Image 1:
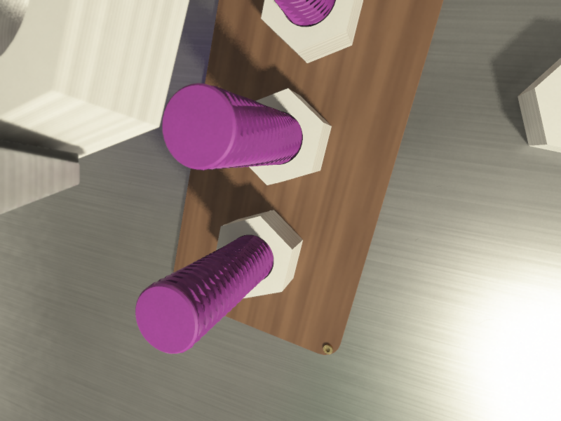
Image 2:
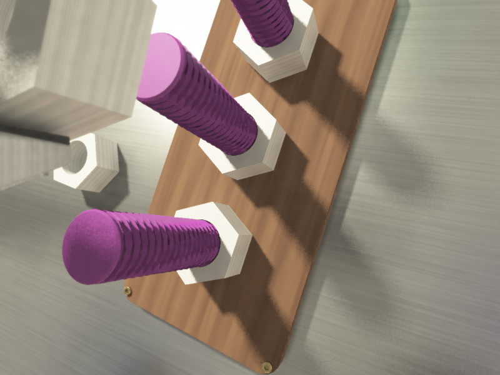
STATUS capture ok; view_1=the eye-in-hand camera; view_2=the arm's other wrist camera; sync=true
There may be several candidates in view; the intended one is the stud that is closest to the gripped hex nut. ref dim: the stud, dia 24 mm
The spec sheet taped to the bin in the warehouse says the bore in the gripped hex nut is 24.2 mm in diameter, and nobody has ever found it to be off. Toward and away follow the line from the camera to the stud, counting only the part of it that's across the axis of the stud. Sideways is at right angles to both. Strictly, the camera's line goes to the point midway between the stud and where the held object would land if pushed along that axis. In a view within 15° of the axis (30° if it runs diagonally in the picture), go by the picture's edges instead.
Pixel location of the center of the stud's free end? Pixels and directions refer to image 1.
(196, 127)
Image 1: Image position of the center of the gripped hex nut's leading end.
(94, 50)
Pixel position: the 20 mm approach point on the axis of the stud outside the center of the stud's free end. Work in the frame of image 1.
(147, 120)
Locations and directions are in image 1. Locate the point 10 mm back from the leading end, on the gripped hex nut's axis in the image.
(44, 24)
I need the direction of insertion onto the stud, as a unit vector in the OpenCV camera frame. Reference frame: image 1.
[0.31, -0.15, 0.94]
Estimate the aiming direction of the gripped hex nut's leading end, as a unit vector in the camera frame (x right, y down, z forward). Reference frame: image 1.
[0.33, 0.00, 0.94]
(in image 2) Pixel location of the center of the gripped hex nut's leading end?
(75, 49)
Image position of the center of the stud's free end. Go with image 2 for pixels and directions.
(150, 65)
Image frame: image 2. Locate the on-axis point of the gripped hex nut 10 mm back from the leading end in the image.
(30, 27)
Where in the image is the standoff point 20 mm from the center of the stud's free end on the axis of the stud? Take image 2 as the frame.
(100, 24)
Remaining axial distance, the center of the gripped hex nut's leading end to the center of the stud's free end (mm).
29 mm
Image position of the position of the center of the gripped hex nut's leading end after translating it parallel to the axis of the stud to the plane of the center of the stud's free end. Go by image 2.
(157, 102)
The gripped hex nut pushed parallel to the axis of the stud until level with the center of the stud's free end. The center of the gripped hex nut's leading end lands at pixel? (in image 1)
(180, 80)
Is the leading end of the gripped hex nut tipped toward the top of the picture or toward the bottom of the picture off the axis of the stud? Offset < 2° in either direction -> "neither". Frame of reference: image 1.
down
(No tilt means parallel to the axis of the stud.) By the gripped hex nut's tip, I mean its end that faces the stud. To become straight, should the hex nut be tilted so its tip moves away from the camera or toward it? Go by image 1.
It should be tilted so its tip moves away from the camera.
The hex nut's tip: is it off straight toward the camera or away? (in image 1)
Toward, by 4°.
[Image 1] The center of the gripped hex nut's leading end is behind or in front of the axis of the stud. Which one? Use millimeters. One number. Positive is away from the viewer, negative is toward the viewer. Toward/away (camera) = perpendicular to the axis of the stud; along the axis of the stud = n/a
7
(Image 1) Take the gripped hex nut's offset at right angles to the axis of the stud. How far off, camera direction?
7 mm too far from the camera.
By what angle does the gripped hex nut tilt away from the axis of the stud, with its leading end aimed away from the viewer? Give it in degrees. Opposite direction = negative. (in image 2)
6
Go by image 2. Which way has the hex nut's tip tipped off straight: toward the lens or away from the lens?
Away from the lens, by 6°.
